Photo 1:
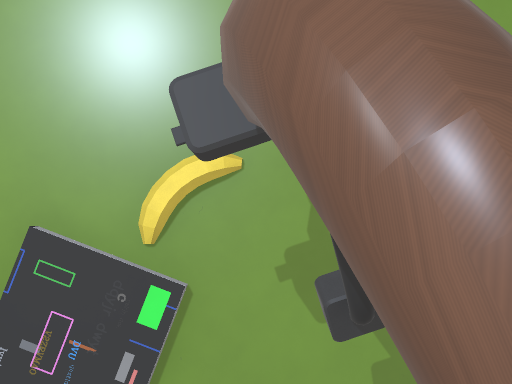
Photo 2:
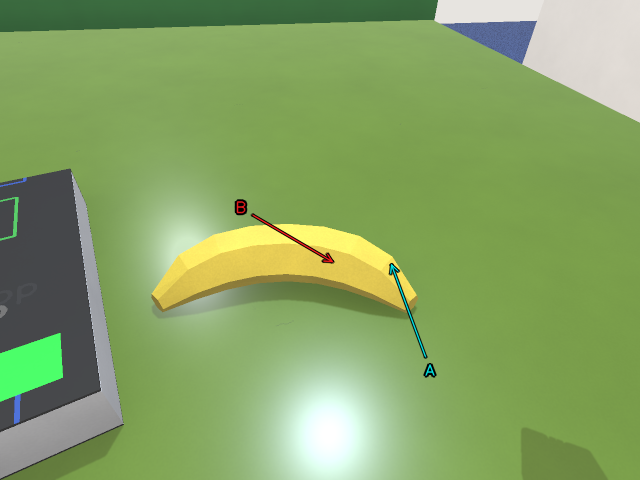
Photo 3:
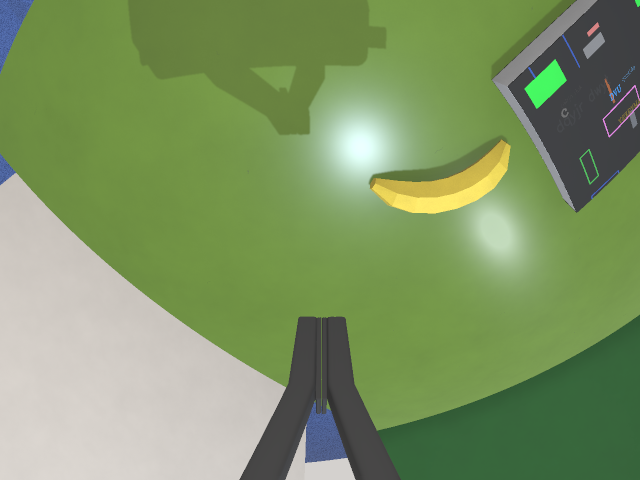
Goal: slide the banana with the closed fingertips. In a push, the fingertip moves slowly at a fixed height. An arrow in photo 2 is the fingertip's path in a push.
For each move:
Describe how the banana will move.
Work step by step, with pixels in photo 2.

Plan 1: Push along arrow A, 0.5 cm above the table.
Center of mass: (287, 262)
Path: (425, 357) to (391, 264)
Looking along the push, its line passes 4.7 cm right of the center of mass.
Pushing on the right turns it counterclockwise.
Answer: It slides, and turns counterclockwise by about 30° (seen from above).
